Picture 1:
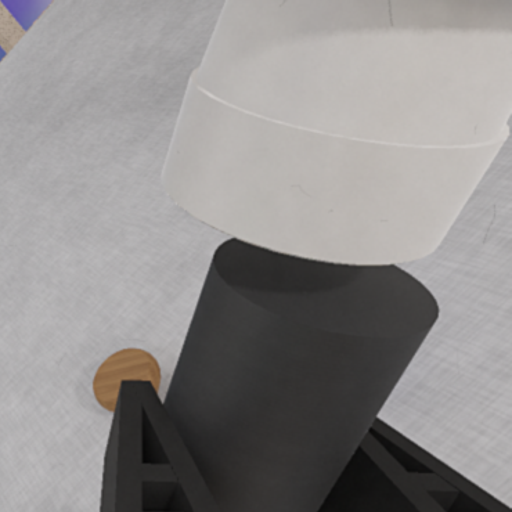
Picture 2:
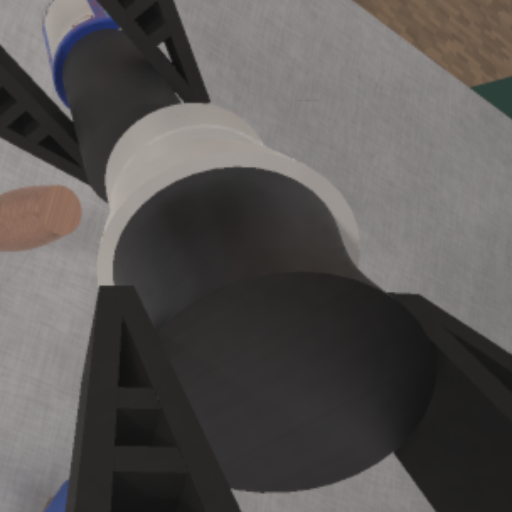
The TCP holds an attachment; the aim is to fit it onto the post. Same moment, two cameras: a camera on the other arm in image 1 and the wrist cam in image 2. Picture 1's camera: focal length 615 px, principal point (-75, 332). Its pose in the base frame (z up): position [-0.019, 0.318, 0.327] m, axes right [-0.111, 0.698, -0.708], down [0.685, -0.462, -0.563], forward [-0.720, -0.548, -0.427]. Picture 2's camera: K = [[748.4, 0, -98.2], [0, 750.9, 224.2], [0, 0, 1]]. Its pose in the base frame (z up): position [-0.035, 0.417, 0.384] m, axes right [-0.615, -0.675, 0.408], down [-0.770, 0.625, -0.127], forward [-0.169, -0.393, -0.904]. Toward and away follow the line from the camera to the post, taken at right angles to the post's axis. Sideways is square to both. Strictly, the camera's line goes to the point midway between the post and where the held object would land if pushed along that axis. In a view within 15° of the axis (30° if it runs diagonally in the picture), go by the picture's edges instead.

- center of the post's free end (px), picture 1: (319, 278)
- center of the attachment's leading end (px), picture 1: (290, 200)
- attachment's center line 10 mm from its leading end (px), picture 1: (328, 116)
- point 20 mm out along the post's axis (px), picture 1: (397, 109)
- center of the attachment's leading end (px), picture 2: (183, 175)
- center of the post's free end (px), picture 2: (144, 159)
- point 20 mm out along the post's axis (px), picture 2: (162, 201)
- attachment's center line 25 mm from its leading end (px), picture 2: (209, 235)
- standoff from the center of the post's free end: 8.0 mm
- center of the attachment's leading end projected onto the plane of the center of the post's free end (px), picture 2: (175, 160)
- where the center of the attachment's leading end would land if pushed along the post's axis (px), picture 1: (267, 260)
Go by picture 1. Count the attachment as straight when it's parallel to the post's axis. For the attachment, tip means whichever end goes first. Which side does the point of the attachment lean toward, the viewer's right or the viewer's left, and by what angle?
The viewer's left, 2°
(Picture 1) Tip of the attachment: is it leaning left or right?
Left.
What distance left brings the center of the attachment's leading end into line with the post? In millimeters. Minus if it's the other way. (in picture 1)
-6.1
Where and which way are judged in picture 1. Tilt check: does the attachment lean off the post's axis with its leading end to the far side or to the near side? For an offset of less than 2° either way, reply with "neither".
neither
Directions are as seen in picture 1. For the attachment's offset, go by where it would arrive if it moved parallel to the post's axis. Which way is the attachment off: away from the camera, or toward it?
away
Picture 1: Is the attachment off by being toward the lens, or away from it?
Away from the lens, 1.0 mm.
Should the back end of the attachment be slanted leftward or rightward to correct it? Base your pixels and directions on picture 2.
It should be slanted rightward.
